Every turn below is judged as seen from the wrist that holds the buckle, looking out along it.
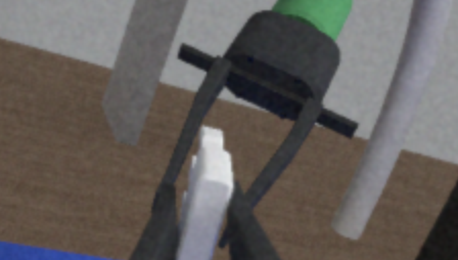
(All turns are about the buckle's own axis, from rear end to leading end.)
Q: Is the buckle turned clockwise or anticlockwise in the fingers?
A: Clockwise
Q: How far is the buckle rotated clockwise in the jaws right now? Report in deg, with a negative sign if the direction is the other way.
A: 16
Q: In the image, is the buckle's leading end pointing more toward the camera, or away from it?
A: Away
